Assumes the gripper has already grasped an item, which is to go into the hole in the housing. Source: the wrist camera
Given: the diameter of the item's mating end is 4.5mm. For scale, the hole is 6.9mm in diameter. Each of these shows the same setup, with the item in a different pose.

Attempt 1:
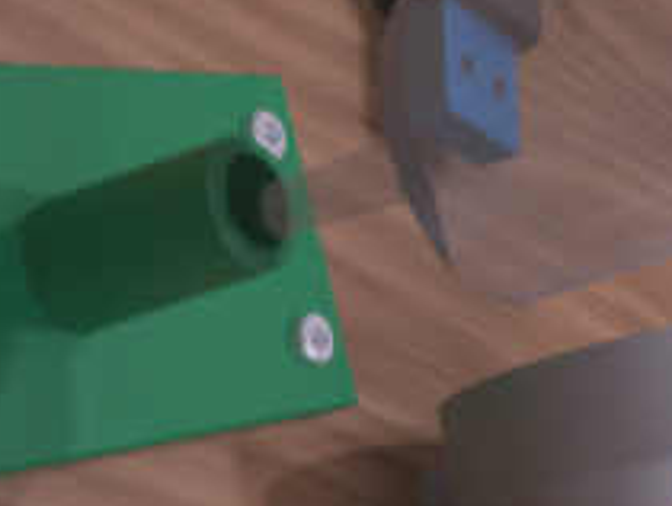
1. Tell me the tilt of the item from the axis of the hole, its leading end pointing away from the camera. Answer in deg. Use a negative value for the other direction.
0

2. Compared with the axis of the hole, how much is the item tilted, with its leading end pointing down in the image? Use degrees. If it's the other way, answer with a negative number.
0

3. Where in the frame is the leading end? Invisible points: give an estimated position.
(276, 211)

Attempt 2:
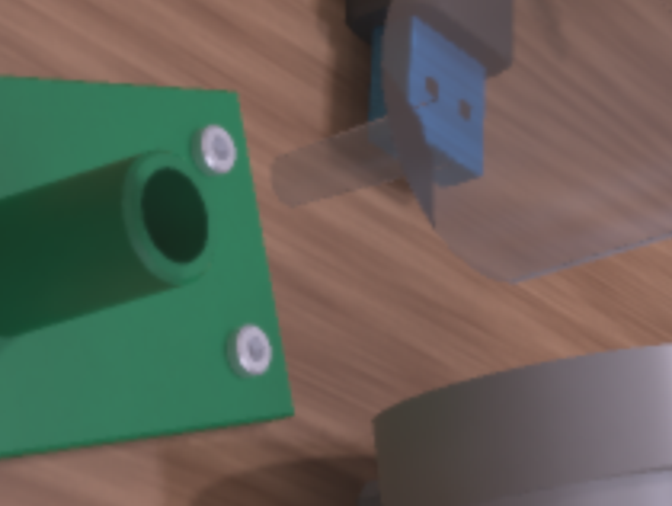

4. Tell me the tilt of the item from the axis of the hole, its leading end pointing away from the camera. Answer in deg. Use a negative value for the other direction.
0

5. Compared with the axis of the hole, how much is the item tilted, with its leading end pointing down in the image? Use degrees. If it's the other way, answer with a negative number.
0

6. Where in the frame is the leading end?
(286, 180)

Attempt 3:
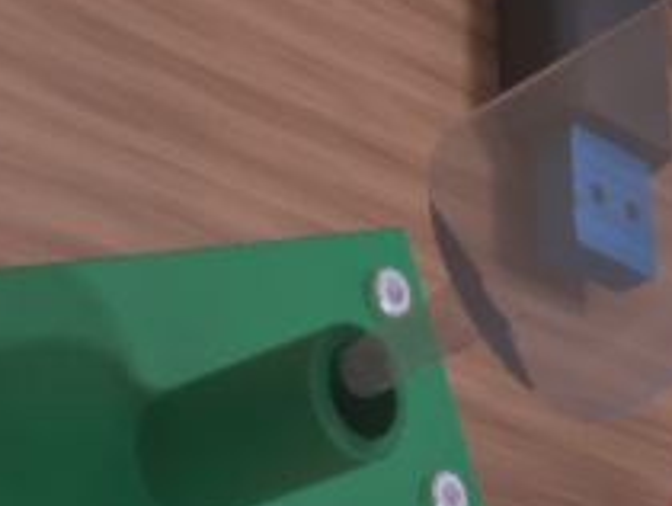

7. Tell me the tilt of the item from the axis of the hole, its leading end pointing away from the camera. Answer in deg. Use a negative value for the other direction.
-4

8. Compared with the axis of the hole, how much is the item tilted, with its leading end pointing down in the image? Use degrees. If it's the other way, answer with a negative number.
8

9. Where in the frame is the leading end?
(357, 373)

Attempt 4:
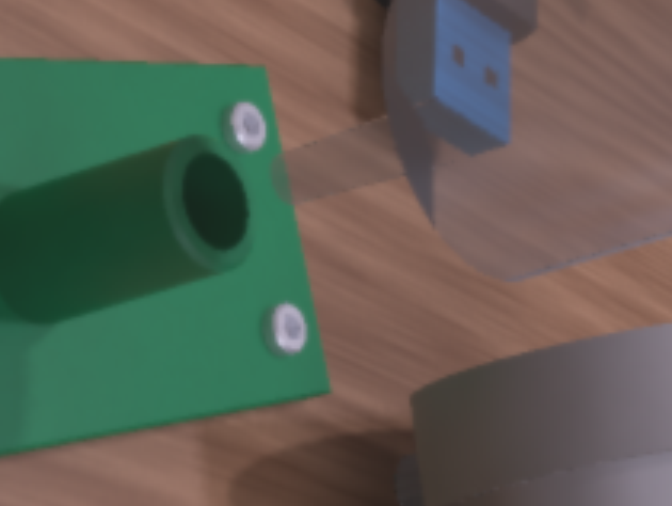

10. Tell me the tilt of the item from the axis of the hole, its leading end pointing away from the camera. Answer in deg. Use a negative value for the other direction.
0

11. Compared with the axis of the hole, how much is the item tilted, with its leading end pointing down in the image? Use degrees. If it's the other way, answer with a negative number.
0

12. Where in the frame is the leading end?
(287, 179)

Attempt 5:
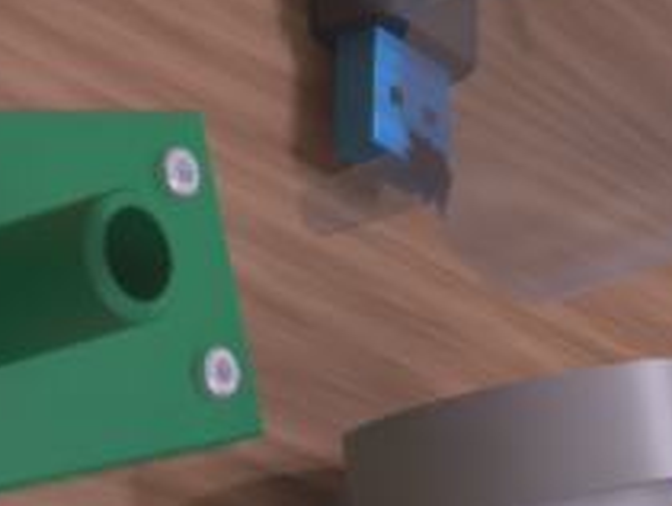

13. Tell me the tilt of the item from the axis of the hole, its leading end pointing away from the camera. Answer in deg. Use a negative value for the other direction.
2

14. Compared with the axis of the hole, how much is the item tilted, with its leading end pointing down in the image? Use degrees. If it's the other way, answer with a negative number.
2

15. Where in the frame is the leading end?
(316, 212)

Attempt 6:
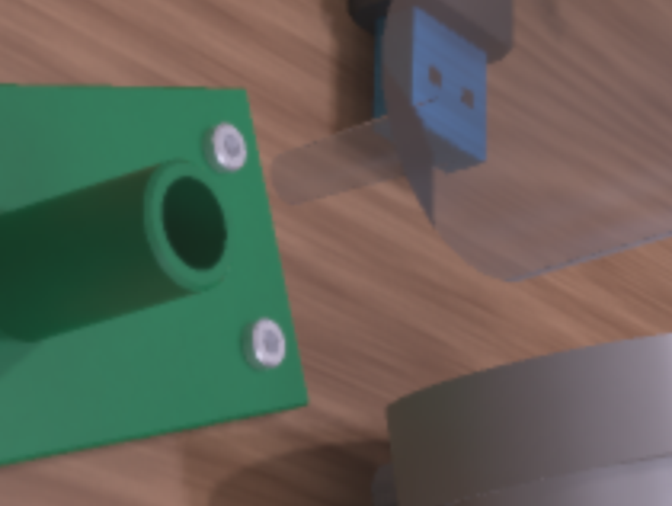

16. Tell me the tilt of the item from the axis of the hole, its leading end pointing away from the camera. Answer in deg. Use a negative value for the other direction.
0

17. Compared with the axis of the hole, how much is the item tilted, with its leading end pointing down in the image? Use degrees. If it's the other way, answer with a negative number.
0

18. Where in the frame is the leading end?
(287, 179)

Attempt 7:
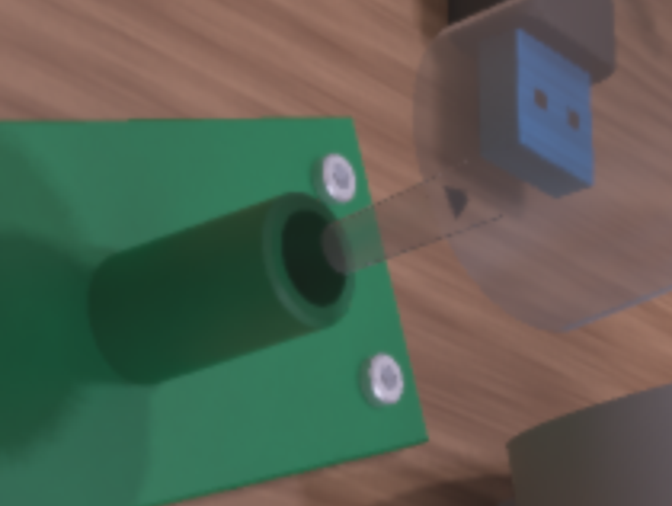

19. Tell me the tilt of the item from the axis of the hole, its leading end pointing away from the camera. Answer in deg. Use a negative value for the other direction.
2

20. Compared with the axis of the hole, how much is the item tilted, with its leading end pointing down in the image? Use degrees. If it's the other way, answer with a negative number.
3

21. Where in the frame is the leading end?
(339, 248)
